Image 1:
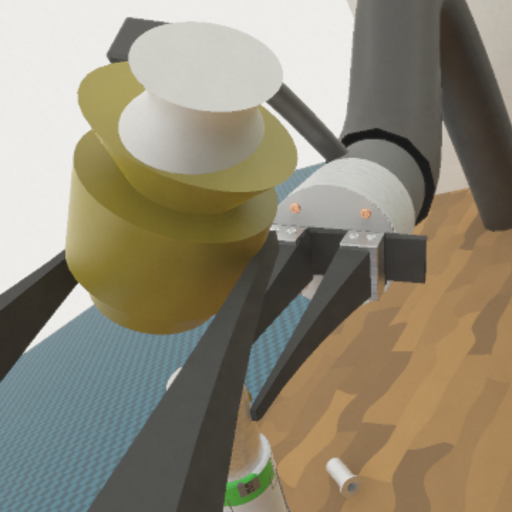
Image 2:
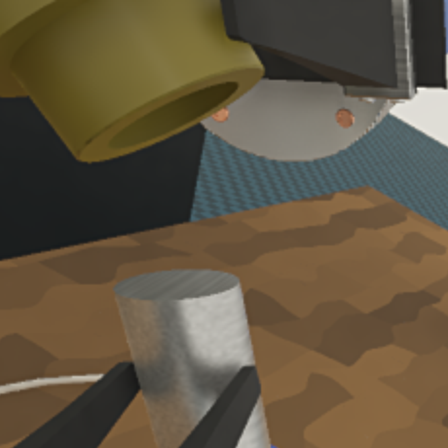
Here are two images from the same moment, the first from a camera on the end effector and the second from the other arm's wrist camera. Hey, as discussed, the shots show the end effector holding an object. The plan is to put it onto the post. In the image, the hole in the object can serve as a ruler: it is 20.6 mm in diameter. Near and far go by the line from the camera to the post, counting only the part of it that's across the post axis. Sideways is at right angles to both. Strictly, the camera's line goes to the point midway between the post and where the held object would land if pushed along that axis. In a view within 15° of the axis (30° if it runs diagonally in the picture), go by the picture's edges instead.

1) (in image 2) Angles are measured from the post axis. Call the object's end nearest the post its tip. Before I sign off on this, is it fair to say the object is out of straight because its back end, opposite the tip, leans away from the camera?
Yes
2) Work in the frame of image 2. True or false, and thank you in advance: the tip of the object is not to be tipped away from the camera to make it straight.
False
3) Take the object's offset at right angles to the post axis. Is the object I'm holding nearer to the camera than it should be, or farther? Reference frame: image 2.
It's nearer than it should be.
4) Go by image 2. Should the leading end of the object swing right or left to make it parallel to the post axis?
left
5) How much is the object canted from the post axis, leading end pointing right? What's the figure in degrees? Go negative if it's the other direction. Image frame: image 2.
24
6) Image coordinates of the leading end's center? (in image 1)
(157, 289)
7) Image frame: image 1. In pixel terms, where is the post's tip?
(204, 379)
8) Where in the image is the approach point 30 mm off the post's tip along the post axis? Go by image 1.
(171, 293)
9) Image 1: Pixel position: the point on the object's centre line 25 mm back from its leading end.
(175, 218)
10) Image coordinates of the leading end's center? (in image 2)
(175, 115)
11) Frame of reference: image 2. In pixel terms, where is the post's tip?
(178, 283)
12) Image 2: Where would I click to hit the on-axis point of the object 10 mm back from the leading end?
(126, 43)
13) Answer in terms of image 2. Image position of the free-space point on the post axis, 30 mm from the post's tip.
(132, 84)
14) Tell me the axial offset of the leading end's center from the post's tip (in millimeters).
27
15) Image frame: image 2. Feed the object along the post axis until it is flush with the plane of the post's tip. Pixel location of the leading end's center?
(212, 295)
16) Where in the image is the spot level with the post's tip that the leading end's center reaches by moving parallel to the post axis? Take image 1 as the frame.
(186, 363)
